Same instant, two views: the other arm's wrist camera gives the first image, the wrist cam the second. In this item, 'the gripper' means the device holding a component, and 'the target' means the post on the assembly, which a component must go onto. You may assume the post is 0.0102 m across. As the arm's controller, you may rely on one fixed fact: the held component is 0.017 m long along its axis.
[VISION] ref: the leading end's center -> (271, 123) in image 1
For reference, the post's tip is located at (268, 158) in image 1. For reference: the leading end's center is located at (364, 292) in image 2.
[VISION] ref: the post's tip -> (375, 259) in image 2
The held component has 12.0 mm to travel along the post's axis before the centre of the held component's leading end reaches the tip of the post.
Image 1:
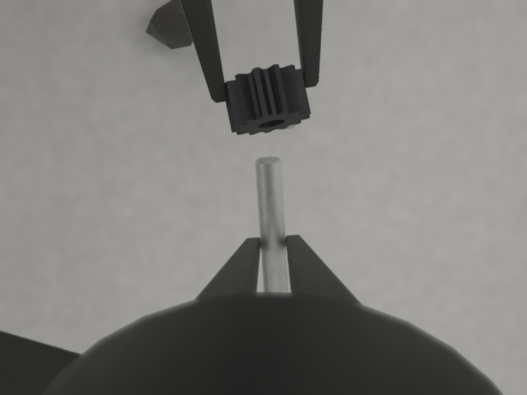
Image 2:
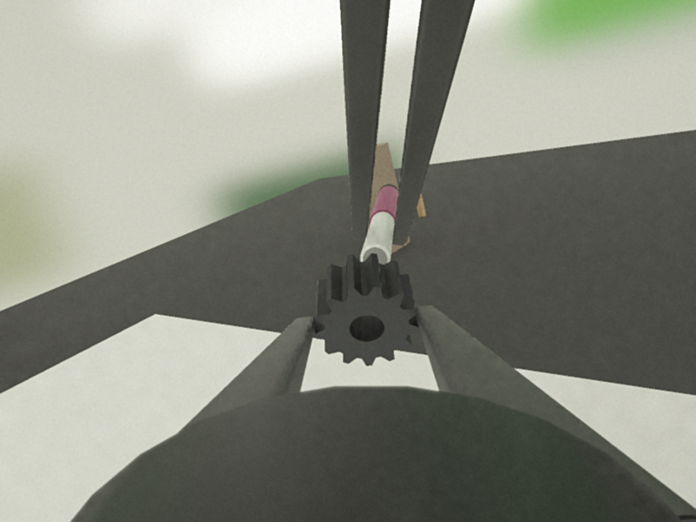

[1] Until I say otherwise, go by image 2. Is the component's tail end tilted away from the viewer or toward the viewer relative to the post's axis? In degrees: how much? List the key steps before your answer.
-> If it were straight, the component would be seen about 20° from end-on
It's seen about 38° from end-on
Its tail end leans 38 - 20 = 18° away from the viewer, so its leading end points toward the viewer
Answer: away, 18°
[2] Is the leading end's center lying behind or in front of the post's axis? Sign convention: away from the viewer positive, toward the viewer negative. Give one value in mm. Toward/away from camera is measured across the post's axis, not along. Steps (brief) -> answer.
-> Image 2: leading end at (364, 292), post at (375, 259)
Image 1: leading end at (271, 123), post at (268, 158)
Let g be the gap along the axis, d the offset away from image 2's camera, and s the offset to the right in image 2
s ≈ -1.1 mm
In image 2 it looks 11.4 mm out along the axis: 0.28 g + 0.96 d + 0.01 s = 11.4
In image 1 it looks 13.3 mm out along the axis: 0.98 g + 0.18 d + 0.02 s = 13.3
Solving: g = 12.1 mm, d = 8.4 mm
Answer: 8.4
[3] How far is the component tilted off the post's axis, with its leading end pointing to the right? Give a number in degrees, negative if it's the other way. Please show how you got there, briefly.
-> Leading end at (364, 292)
10 mm back along its center line: (365, 313)
If it were straight, that would be at (361, 303)
The difference has a component of 5.9 px to the right
At about 3.27 px/mm, that's 5.9 / 3.27 = 1.8 mm
Its tail end leans asin(1.8 / 10) = 10° that way, so its leading end points to the left
Answer: -10
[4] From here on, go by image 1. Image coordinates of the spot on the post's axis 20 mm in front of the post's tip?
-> (264, 104)
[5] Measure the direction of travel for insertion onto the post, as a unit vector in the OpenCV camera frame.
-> [0.06, 0.96, 0.27]
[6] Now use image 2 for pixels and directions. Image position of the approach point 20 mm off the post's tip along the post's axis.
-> (371, 277)
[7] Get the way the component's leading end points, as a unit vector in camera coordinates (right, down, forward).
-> [-0.02, -0.57, 0.82]
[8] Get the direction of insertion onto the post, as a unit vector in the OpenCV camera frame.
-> [0.11, -0.28, 0.95]
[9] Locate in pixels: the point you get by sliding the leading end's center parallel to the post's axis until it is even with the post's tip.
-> (367, 281)
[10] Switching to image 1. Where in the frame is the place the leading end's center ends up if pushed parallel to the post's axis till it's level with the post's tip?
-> (273, 154)
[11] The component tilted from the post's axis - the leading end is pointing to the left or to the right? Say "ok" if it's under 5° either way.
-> right
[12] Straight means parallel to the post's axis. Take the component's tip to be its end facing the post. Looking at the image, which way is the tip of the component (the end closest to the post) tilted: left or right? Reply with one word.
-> right
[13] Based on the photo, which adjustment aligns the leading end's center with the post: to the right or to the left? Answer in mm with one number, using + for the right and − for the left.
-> -2.0
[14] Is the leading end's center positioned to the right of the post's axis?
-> yes
